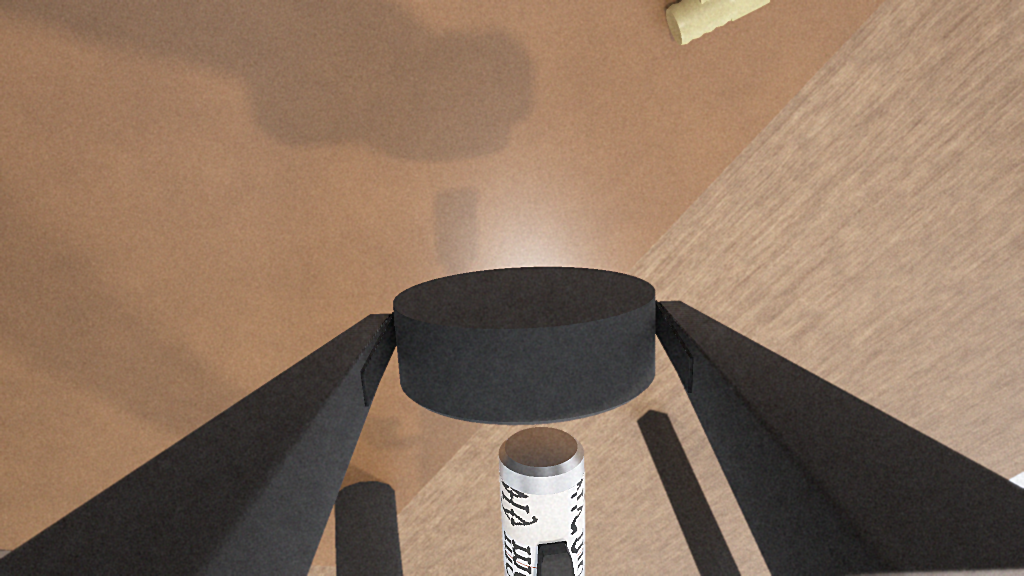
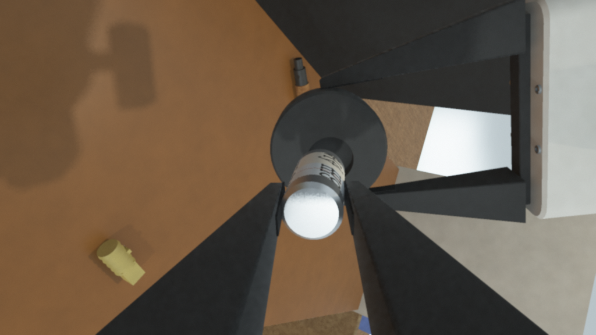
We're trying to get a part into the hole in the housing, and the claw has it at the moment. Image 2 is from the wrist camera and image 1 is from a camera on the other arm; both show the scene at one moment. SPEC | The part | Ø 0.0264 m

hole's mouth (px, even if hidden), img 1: (547, 371)
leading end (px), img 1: (541, 445)
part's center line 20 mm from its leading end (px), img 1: (542, 500)
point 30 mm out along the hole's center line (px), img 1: (550, 466)
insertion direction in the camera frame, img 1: [-0.05, -0.97, -0.22]
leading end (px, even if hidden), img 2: (320, 171)
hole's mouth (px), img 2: (330, 159)
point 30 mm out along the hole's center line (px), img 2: (332, 176)
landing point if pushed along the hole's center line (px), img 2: (319, 157)
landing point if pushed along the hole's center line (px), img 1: (537, 364)

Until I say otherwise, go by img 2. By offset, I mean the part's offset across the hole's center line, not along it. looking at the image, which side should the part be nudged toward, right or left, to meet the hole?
right

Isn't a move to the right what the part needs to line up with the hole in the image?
Yes

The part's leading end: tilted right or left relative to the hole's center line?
right

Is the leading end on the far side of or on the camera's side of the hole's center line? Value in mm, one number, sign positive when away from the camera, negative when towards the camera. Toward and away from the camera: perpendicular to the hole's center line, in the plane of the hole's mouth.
-2.2

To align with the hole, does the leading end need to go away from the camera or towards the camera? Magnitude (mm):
2.2 mm away
